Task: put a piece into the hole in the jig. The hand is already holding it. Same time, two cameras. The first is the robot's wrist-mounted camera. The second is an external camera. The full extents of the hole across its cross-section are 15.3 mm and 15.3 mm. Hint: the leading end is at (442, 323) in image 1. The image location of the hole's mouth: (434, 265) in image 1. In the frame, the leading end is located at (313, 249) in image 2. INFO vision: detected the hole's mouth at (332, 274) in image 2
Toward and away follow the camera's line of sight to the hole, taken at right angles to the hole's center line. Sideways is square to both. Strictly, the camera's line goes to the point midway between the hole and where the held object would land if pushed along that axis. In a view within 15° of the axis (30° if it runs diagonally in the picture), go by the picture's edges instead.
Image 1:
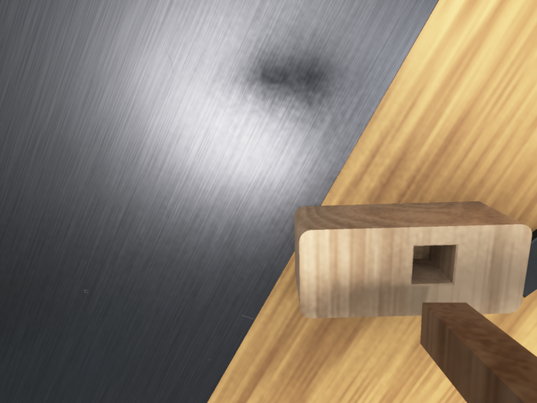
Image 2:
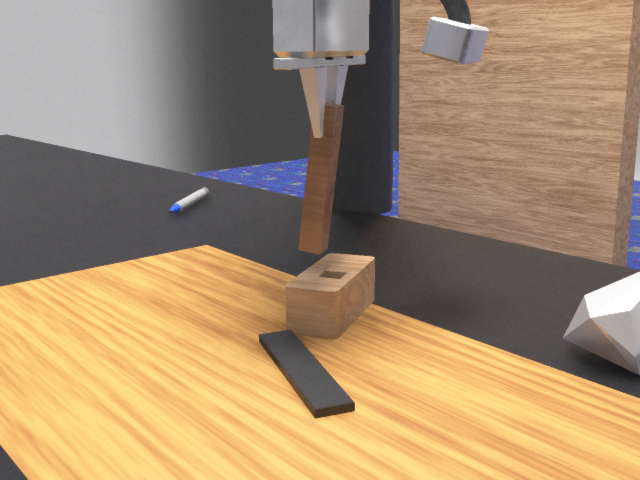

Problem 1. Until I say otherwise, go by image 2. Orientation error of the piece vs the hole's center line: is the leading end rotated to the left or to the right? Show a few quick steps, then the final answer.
Leading end at (313, 249)
50 mm back along its center line: (321, 175)
If it were straight, that would be at (311, 174)
The difference has a component of 9.8 px to the right
At about 1.56 px/mm, that's 9.8 / 1.56 = 6.3 mm
Its rear end leans asin(6.3 / 50) = 7° that way, so its leading end points to the left
=> Left

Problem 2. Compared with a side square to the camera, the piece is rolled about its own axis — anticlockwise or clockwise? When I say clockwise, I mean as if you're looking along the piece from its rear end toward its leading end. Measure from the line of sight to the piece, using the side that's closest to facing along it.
Clockwise

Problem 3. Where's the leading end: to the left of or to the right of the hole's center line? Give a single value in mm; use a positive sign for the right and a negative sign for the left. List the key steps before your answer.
Leading end at (313, 249), hole at (332, 274)
Gap along the axis ≈ 15.3 mm
Pushed straight in, it lands at (313, 271)
Its miss has a component of 18.9 px to the left
Scale that way ≈ 1.51 px/mm
Offset = 18.9 / 1.51 = 12.5 mm
=> -12.5

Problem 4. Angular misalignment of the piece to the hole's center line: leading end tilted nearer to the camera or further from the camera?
Further

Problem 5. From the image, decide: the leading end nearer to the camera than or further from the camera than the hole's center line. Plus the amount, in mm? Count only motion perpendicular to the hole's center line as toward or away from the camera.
Further, 7.0 mm
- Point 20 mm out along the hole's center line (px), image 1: (459, 291)
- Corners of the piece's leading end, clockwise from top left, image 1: (422, 302), (465, 302), (463, 343), (420, 343)
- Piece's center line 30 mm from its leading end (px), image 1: (493, 372)
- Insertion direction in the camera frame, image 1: [0.01, -0.26, 0.96]
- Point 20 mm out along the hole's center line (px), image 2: (332, 244)
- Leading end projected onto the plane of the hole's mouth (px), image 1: (425, 300)
